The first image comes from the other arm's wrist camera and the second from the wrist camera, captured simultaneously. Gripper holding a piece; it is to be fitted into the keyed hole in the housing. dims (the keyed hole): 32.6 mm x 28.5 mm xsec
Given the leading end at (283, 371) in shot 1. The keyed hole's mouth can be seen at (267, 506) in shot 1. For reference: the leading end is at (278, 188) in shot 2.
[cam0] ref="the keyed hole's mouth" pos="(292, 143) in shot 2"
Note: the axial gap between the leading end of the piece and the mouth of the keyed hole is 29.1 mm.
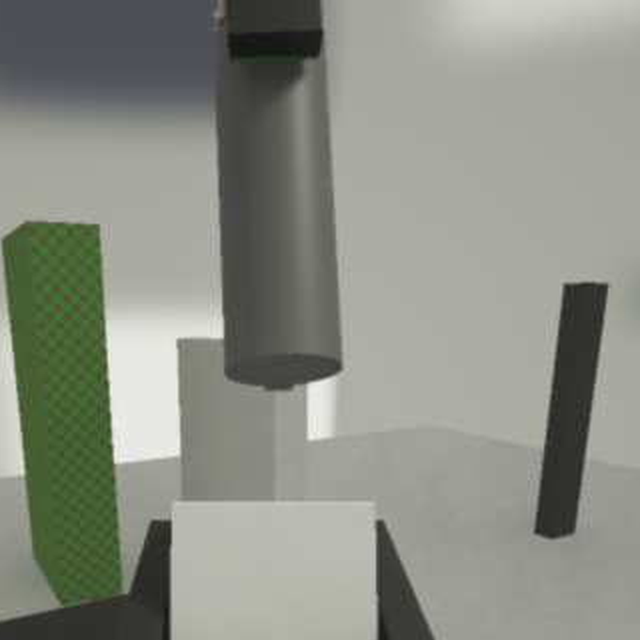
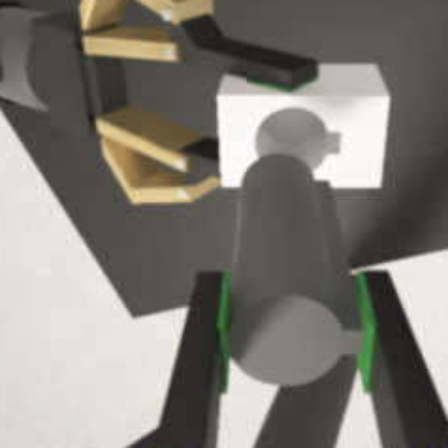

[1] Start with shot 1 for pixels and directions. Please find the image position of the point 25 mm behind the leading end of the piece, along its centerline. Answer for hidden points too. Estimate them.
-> (278, 261)
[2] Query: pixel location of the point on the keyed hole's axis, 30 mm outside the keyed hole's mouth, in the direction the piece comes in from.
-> (266, 372)
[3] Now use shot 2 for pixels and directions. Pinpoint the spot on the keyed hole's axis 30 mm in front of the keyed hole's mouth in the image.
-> (292, 180)
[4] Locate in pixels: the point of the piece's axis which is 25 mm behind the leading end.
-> (280, 226)
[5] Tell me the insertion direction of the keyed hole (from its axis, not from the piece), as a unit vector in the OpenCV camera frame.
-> [0.04, -0.51, 0.86]
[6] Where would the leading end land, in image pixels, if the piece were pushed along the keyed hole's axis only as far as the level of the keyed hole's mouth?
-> (279, 151)
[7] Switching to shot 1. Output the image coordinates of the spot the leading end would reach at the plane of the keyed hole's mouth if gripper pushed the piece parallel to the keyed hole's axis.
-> (284, 505)
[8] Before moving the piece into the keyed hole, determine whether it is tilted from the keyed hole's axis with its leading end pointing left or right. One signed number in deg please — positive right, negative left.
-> 2
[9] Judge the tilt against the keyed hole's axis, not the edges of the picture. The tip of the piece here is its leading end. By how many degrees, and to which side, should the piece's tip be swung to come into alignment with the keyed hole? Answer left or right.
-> 2 degrees, left
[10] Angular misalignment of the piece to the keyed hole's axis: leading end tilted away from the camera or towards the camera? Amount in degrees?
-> 2 deg towards
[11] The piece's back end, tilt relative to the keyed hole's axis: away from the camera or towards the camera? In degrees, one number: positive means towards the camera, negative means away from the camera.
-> -2
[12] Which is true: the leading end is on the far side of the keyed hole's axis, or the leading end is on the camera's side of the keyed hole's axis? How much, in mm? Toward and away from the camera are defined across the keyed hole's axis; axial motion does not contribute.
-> 5 mm to the camera's side
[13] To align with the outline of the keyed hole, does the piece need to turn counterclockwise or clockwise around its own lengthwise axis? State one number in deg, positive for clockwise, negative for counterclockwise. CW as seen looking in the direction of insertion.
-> 0
